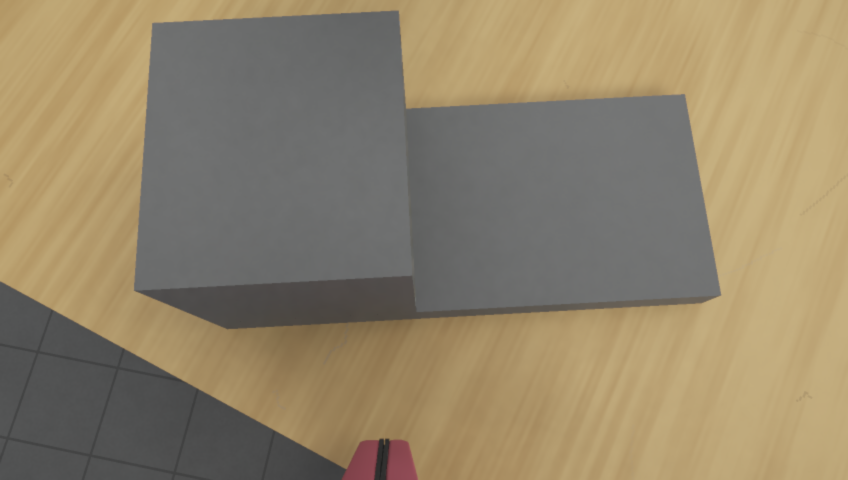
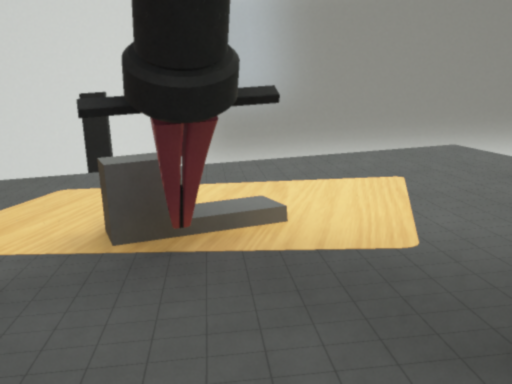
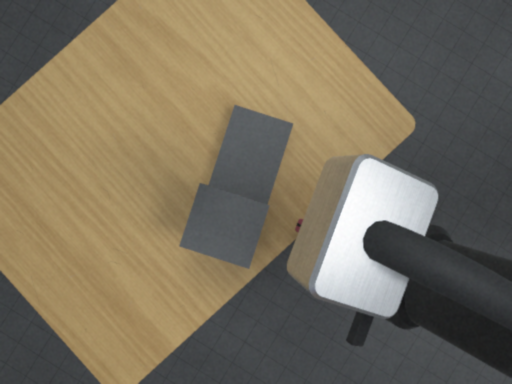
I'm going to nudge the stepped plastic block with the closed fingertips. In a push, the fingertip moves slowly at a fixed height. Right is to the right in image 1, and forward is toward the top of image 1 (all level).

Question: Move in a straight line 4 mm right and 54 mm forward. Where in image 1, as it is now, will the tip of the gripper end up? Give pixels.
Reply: (403, 222)

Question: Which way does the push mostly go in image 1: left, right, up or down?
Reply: up

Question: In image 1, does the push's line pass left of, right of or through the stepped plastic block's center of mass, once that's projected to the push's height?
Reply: Right of it

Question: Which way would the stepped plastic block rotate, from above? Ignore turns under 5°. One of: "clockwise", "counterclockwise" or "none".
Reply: counterclockwise
